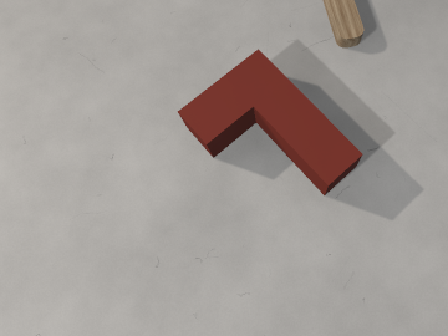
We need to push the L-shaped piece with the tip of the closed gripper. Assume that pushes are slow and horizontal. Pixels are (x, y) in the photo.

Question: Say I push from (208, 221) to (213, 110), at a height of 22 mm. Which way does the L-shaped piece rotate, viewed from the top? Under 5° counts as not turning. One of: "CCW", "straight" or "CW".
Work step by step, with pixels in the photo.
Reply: In the photo, it goes mostly up.
The center of mass is at (270, 120). Projected to the push's height, it's at (270, 115).
The push's line passes left of the center of mass.
Pushing up, left of the center of mass, turns it clockwise.
Answer: CW
